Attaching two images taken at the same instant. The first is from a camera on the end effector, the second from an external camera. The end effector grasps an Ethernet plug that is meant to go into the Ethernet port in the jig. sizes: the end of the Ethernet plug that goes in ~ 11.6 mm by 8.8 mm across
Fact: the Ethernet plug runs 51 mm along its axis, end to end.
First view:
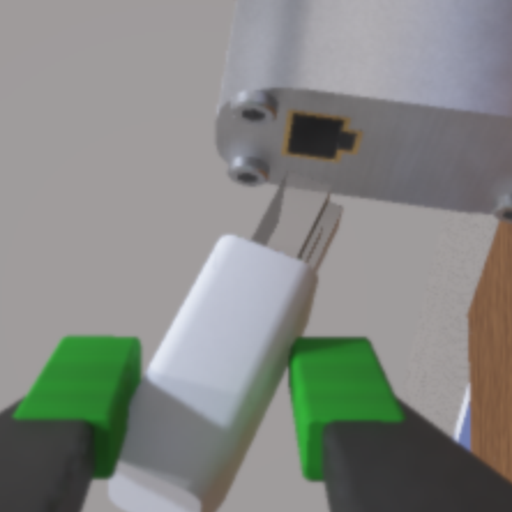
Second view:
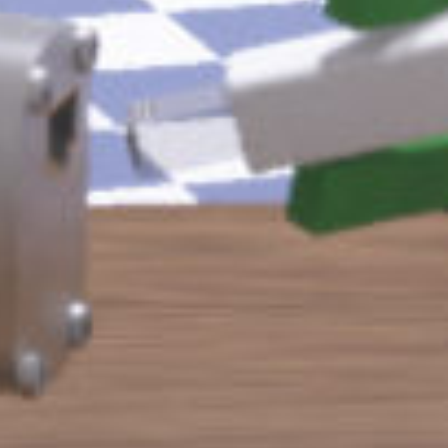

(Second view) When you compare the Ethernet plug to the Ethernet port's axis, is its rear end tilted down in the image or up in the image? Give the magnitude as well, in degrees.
Up, 19.3°

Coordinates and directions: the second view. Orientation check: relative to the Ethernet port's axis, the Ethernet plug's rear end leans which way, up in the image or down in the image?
Up

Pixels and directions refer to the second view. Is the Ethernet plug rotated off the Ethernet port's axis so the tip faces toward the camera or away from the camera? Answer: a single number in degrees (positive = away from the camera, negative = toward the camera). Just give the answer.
-8.2

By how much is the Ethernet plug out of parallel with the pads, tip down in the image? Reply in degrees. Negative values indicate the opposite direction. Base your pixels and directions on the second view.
+22.9
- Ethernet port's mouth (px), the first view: (314, 136)
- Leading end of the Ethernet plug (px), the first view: (305, 203)
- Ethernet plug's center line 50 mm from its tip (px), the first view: (156, 495)
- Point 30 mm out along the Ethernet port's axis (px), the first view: (288, 330)
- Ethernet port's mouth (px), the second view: (61, 127)
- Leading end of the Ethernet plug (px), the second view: (131, 138)
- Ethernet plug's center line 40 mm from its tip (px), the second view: (418, 76)
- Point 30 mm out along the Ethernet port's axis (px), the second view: (272, 153)
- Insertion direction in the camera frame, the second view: [-0.96, -0.12, 0.26]
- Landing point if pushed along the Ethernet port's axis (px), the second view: (59, 129)
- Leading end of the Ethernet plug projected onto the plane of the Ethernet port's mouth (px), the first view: (314, 139)
